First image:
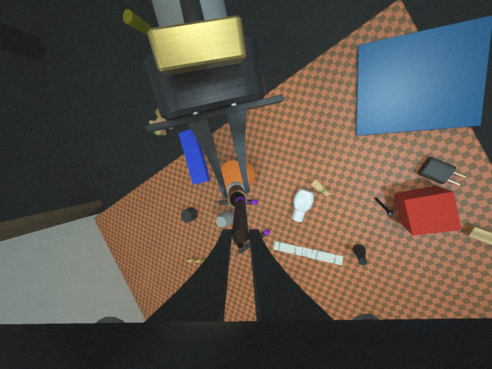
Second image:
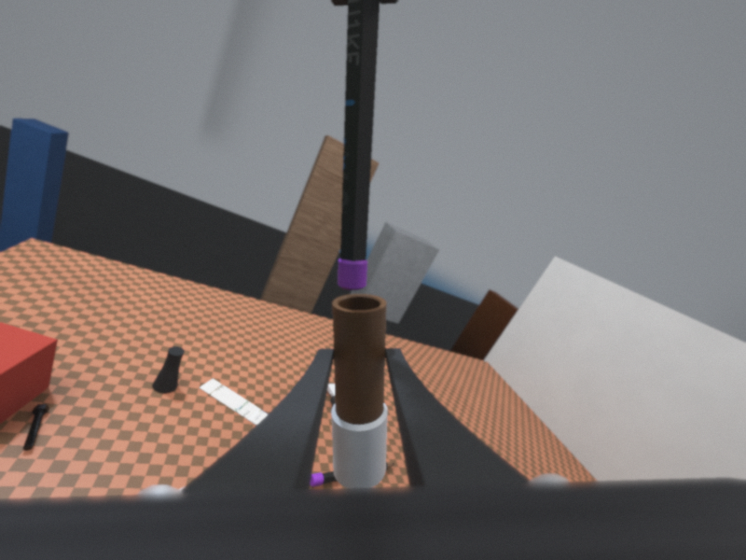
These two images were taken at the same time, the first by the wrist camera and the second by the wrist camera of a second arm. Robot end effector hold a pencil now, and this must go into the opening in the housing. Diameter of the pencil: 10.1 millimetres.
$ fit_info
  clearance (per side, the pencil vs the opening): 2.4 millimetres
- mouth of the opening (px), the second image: (359, 302)
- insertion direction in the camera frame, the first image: [-0.07, -0.13, 0.99]
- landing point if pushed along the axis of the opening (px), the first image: (240, 200)
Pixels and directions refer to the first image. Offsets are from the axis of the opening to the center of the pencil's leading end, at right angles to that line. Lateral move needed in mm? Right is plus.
-3.0 mm
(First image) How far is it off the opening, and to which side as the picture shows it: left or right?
3.0 mm to the right
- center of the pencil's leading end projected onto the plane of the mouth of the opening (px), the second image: (352, 300)
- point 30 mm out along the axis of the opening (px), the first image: (238, 206)
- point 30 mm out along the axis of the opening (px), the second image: (359, 216)
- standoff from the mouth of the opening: 5.3 mm
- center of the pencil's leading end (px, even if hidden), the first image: (240, 201)
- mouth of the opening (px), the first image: (237, 199)
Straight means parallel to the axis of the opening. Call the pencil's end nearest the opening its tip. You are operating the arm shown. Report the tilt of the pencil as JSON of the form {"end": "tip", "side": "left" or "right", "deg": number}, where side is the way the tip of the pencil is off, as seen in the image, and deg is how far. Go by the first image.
{"end": "tip", "side": "right", "deg": 3}
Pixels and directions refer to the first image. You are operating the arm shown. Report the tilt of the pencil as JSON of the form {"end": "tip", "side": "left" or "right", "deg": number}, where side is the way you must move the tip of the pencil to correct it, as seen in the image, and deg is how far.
{"end": "tip", "side": "left", "deg": 3}
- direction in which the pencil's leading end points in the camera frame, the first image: [-0.03, -0.15, 0.99]
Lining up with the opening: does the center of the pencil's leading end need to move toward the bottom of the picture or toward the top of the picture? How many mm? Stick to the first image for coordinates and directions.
up, 1.0 mm
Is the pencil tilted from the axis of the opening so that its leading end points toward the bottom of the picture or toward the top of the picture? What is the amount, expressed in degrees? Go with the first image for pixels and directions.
up, 1 degree
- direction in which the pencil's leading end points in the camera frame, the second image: [-0.06, 0.96, 0.28]
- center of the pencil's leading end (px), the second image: (352, 286)
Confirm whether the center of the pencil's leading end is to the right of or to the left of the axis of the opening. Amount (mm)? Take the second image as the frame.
left, 2.6 mm
